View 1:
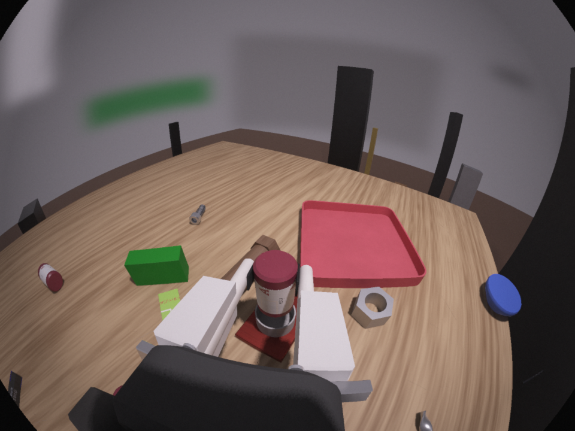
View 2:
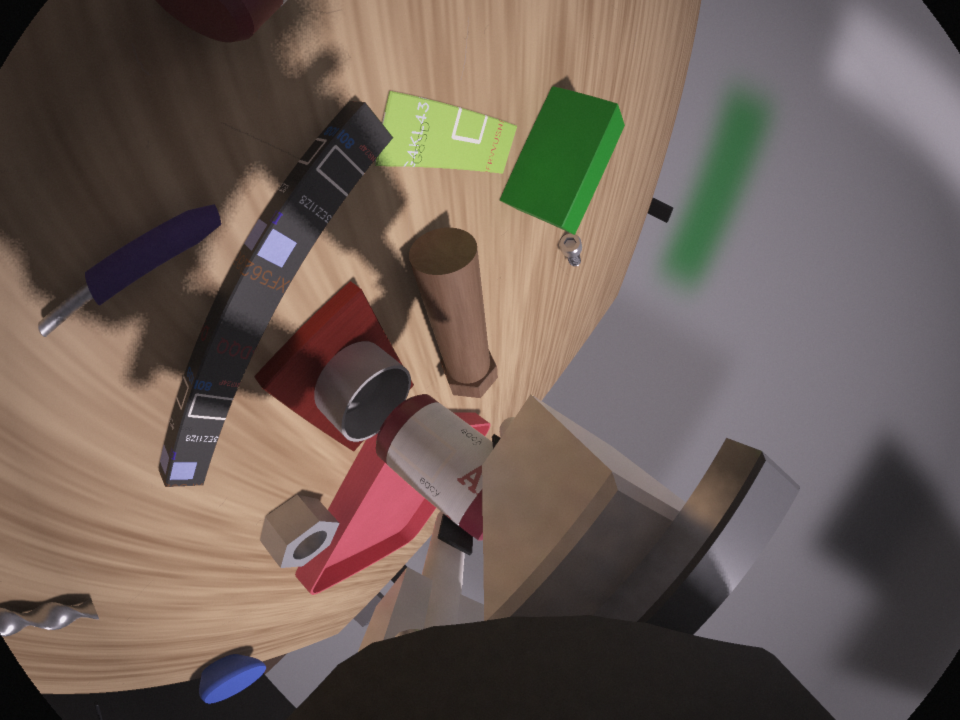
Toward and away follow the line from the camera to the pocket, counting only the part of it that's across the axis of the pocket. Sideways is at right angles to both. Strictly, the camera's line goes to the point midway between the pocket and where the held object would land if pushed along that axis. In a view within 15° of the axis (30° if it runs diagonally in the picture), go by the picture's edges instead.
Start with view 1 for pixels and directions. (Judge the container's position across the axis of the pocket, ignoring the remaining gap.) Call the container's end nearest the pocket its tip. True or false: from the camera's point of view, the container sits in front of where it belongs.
False
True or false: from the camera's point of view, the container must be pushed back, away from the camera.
False
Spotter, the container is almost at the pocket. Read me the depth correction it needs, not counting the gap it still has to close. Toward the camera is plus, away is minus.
+1.2 mm
